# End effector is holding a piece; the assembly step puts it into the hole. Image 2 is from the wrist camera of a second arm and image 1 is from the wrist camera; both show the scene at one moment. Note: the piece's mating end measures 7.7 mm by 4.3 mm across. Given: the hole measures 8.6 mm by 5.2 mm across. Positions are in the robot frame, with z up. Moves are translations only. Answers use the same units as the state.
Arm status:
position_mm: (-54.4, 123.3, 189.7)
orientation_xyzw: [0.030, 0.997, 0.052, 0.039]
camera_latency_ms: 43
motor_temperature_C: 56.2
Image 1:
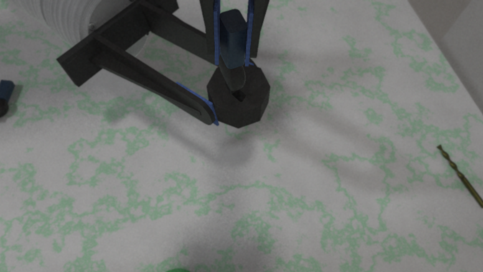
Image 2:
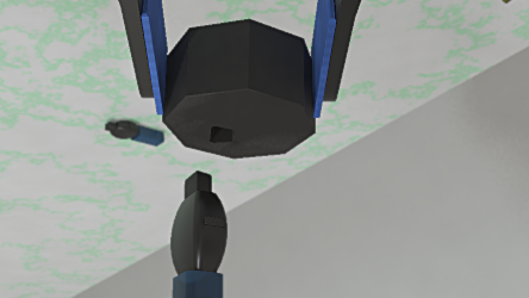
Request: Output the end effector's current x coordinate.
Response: -54.4
